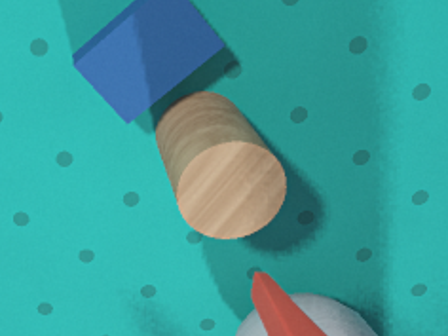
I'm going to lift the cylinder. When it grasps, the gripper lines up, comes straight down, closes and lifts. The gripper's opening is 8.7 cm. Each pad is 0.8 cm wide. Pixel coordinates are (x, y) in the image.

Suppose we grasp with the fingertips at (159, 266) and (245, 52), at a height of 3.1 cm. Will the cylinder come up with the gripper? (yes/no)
yes
